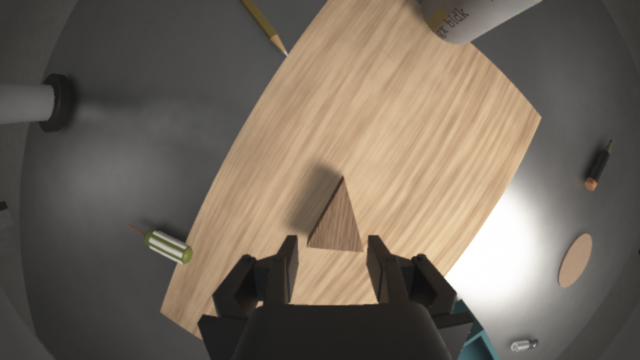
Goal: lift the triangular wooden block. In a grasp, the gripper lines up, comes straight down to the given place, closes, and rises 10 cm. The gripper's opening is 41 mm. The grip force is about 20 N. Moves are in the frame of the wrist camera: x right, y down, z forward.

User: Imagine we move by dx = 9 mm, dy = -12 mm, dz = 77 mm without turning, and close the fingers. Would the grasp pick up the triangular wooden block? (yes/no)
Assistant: yes

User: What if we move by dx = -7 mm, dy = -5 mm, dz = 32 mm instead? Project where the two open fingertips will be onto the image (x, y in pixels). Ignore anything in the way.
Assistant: (292, 231) and (349, 231)

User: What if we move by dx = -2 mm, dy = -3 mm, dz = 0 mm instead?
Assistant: (294, 246) and (363, 246)

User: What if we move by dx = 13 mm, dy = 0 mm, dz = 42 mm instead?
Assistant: (319, 235) and (373, 234)
